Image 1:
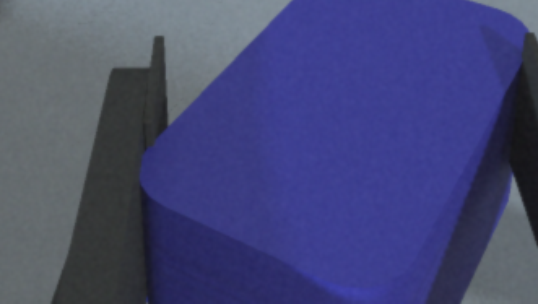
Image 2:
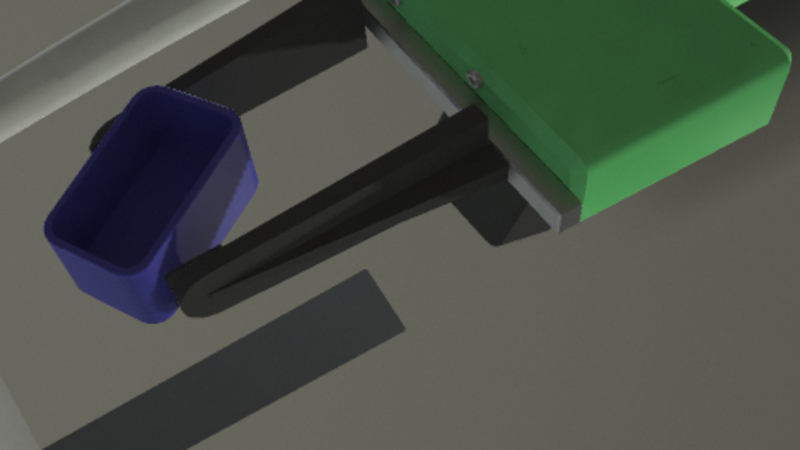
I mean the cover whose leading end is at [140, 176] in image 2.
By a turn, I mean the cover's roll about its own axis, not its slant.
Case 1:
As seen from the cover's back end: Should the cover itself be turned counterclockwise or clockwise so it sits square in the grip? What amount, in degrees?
counterclockwise, 31 degrees
